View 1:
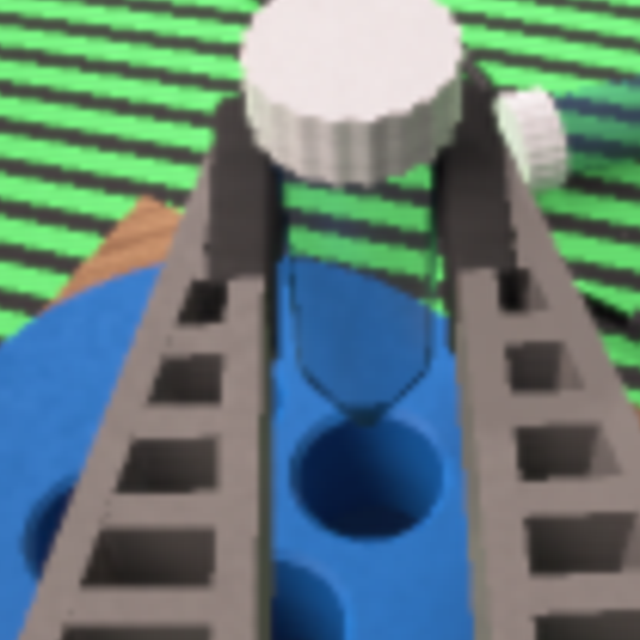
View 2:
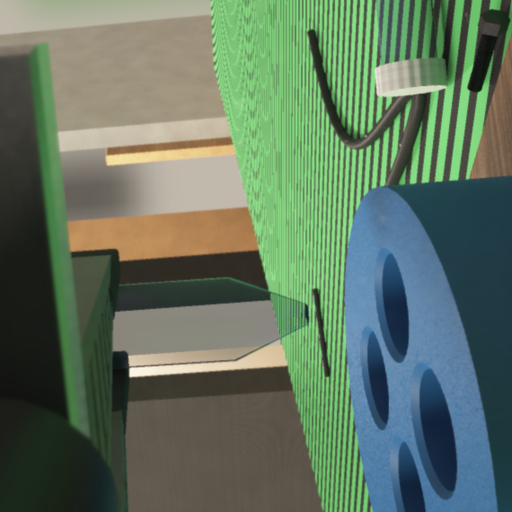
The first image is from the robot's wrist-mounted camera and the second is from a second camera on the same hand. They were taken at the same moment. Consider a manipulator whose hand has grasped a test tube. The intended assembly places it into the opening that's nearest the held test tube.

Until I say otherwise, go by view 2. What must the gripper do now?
It's lined up and straight, so guide it straight in.

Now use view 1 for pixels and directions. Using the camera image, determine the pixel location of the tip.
(366, 414)

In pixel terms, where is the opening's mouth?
(370, 472)

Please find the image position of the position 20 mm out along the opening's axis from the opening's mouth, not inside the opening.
(366, 394)

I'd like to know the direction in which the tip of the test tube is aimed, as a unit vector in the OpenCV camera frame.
[0.08, 0.64, 0.77]

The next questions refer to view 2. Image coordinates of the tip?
(307, 313)

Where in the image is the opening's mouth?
(390, 304)

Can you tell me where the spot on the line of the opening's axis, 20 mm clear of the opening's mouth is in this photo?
(291, 312)

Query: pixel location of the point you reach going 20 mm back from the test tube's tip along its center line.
(208, 320)

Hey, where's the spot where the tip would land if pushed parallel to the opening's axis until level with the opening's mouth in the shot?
(392, 307)

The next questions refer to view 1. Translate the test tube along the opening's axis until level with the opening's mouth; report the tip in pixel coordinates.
(369, 479)
